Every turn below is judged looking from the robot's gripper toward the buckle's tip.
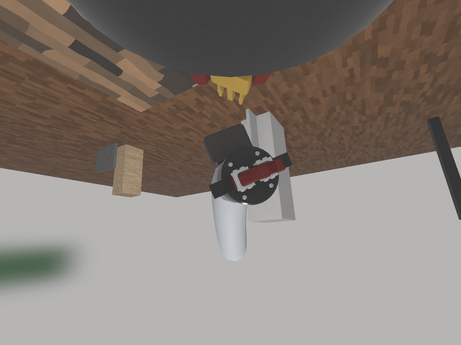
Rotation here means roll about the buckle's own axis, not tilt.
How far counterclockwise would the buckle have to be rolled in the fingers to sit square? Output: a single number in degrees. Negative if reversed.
22.3
